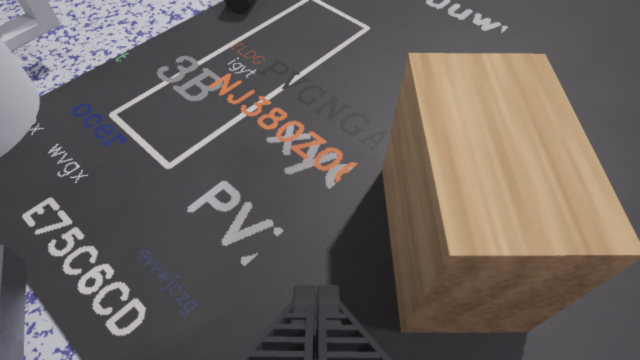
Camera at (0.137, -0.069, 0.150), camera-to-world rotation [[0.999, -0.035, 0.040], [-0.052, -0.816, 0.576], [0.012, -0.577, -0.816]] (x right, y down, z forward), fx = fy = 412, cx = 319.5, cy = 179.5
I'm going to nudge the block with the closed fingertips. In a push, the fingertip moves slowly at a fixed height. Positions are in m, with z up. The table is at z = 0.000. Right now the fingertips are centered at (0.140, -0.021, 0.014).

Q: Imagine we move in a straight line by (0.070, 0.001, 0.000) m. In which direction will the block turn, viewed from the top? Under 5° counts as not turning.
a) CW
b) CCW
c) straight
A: b

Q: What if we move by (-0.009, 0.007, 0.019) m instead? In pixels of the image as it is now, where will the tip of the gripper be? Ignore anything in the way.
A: (285, 254)
